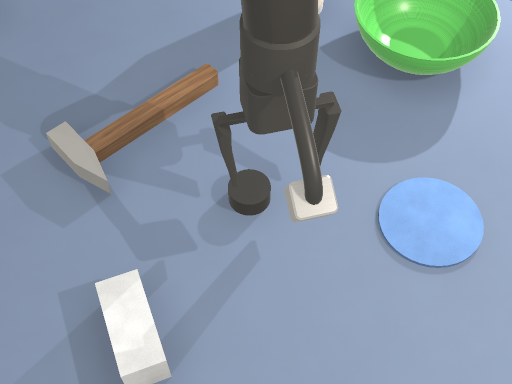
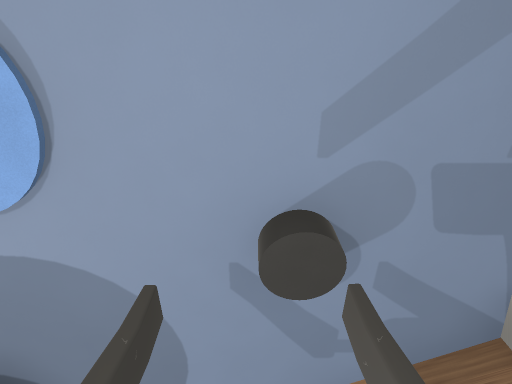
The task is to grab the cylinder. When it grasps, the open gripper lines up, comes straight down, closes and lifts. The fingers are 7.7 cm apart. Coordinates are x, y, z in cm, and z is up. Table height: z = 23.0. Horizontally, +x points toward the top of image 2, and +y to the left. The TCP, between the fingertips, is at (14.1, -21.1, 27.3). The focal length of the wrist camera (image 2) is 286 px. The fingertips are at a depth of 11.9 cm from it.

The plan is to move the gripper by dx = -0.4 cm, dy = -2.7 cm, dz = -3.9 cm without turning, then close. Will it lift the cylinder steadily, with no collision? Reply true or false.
true

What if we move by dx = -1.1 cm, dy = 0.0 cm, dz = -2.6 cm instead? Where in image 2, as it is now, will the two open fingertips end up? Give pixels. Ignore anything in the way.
(178, 277) and (327, 276)

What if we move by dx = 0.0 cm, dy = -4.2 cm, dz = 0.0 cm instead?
(262, 301) and (445, 300)

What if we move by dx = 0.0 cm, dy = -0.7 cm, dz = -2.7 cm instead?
(189, 259) and (343, 259)
